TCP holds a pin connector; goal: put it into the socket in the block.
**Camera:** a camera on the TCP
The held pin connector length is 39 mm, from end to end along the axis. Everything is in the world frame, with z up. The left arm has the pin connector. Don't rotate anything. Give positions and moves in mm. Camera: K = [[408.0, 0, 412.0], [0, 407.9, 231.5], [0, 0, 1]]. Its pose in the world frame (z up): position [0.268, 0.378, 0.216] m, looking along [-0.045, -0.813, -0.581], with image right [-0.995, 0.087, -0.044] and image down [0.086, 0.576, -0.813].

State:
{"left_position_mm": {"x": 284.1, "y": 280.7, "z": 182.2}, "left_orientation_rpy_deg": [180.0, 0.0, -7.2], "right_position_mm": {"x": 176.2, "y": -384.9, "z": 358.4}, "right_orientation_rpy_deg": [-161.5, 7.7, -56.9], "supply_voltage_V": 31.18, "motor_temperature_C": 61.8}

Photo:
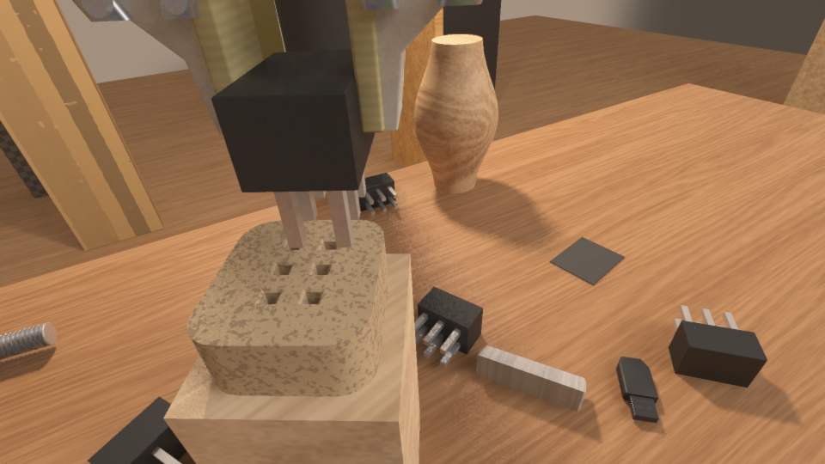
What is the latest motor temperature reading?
61.8 C

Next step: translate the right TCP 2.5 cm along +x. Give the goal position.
{"x": 201.2, "y": -384.9, "z": 358.4}
